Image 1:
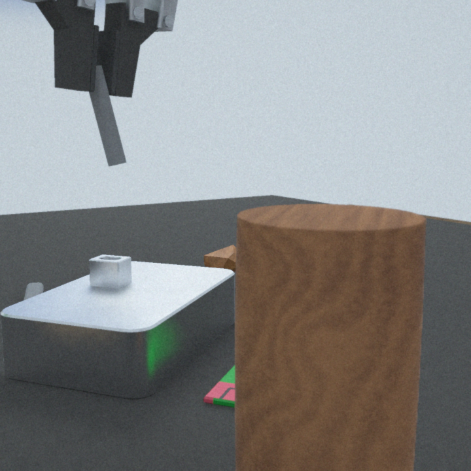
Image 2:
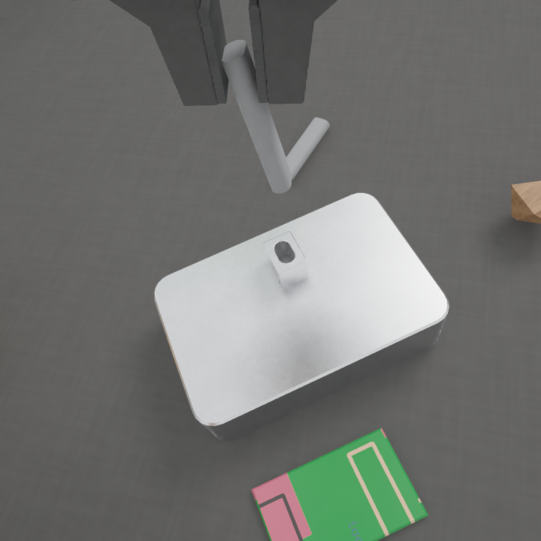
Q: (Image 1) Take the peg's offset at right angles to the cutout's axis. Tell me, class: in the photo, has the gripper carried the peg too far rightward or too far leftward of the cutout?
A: It has carried it too far rightward.
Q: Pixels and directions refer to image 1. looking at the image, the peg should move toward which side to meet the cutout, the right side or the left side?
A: the left side
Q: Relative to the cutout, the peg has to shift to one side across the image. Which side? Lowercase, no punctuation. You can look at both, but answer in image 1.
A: left
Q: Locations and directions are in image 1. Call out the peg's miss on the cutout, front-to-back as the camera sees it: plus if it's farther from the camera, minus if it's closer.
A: +0.7 mm
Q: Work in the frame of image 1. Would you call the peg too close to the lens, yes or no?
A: No
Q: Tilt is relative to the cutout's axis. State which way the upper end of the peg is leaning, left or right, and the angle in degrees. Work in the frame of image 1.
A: Left, 13 degrees
